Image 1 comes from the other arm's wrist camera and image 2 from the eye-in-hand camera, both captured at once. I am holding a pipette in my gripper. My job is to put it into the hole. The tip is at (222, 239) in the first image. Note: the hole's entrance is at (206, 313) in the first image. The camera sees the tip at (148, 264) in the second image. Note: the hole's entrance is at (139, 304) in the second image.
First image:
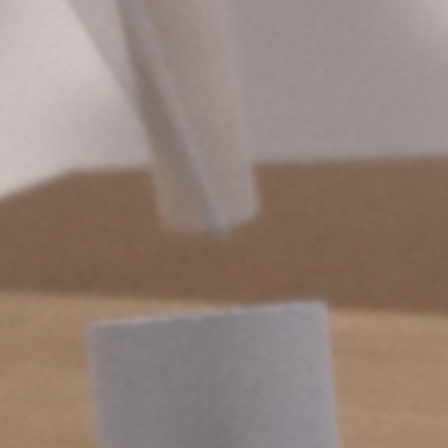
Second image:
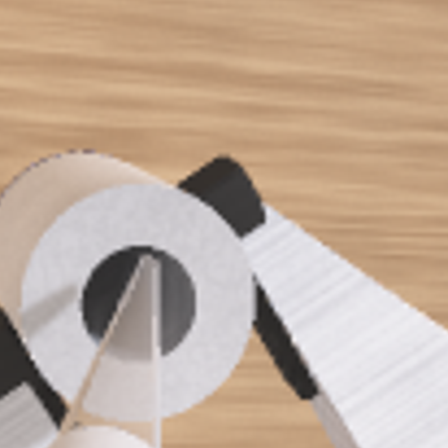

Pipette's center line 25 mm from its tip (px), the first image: (113, 17)
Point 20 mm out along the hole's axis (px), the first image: (187, 115)
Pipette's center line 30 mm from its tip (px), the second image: (117, 410)
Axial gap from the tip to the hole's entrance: 7.6 mm
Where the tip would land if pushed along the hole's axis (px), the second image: (135, 254)
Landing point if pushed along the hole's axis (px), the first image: (229, 310)
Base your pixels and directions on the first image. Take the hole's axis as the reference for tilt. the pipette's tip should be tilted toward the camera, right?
yes
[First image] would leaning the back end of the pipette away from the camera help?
yes
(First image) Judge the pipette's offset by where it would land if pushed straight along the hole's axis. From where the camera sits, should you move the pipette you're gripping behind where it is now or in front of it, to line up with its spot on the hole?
In front
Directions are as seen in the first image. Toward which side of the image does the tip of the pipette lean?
Right
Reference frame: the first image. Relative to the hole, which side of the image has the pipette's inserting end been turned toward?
Right
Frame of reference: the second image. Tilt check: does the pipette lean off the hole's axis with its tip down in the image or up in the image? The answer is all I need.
Up
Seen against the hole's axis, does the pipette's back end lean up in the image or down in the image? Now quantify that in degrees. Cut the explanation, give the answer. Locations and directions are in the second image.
Down, 15°
